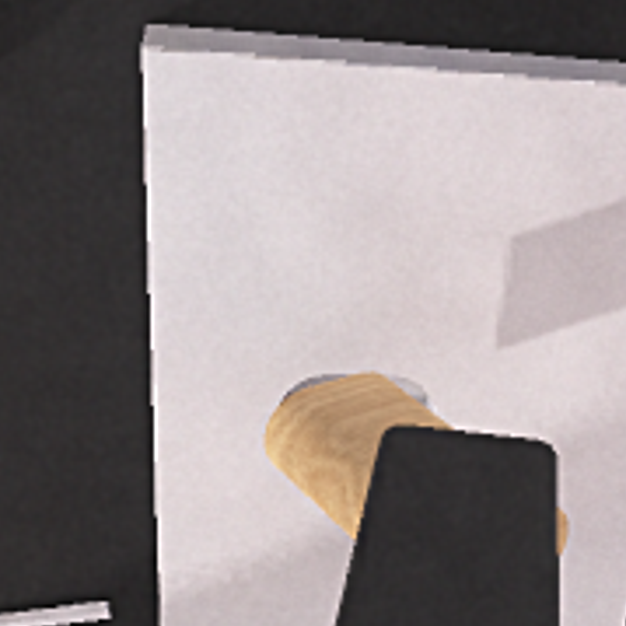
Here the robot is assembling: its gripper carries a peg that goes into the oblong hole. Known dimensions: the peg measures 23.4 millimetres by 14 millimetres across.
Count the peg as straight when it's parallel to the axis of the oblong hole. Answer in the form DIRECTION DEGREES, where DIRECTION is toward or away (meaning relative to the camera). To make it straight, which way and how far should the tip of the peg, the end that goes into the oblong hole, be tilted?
away 6.6

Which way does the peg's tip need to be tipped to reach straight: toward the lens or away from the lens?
Away from the lens, by 6.6°.

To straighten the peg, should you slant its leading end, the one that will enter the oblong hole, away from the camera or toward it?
away

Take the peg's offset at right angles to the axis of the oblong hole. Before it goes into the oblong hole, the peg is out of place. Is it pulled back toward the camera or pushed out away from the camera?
Pulled back

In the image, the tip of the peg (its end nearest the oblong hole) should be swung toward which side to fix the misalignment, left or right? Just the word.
right

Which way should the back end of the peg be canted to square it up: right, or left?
It should be canted left.

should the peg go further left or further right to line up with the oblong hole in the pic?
further right
